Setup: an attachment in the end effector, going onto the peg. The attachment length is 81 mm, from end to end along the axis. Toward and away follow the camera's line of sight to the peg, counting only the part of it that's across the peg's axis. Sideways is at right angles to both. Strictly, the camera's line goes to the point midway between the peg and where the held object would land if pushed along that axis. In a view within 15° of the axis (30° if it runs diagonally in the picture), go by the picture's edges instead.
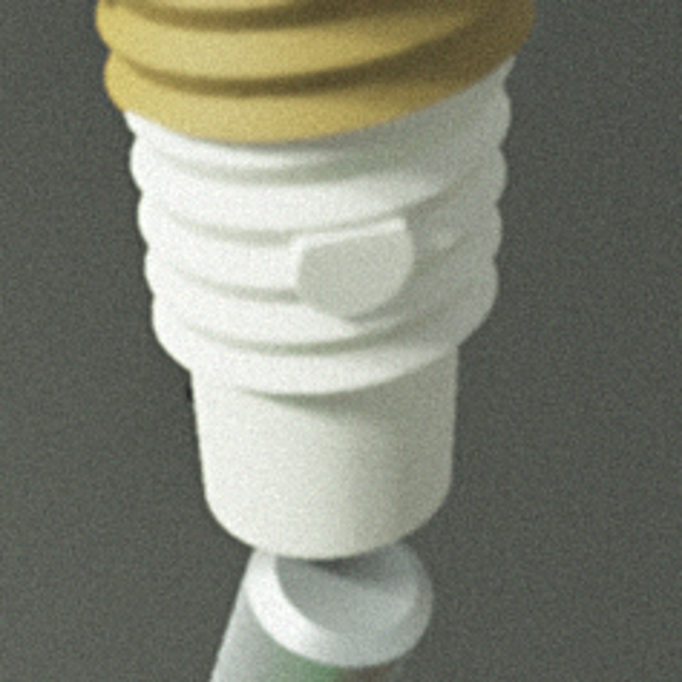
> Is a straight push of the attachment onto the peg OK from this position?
Not yet. Swing the attachment's top 17.1° right and 6.6° toward the camera, pivoting on its leading end. Move the attachment 5 mm right and 6 mm toward the camera. Then slide it straight on.
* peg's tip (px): (345, 575)
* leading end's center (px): (326, 477)
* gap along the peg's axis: 4 mm
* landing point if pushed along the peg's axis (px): (315, 507)
